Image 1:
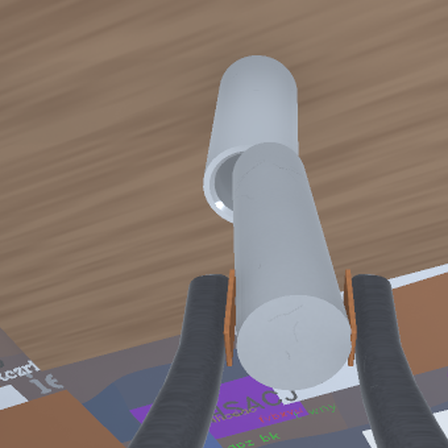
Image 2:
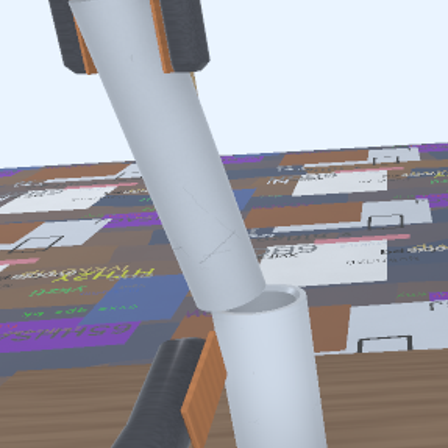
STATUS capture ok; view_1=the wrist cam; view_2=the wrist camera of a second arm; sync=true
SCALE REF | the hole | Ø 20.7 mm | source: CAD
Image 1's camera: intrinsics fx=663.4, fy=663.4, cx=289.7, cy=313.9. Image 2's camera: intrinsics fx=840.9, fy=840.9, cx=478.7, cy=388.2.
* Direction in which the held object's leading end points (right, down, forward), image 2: [0.18, 0.81, 0.56]
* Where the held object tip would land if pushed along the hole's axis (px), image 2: (233, 303)
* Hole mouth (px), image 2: (258, 298)
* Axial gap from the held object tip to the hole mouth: 3 mm
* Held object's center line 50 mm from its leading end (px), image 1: (282, 265)

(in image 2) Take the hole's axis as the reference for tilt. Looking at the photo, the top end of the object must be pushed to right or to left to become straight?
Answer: right

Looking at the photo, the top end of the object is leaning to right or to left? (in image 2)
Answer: left
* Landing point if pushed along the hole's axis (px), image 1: (269, 172)

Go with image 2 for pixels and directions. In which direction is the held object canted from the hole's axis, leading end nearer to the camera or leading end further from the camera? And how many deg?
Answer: Further, 7°

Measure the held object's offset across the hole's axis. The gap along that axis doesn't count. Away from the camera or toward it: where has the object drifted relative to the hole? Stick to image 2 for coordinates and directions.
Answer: Toward it

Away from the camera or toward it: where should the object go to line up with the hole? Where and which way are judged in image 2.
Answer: Away from it
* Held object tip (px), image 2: (231, 293)
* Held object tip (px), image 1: (269, 178)

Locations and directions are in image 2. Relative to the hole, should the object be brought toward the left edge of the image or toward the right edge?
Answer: It should be brought toward the right edge.
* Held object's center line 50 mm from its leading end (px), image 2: (161, 116)
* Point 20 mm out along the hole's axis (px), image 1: (247, 230)
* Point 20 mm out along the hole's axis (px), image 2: (247, 229)
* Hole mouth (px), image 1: (251, 188)
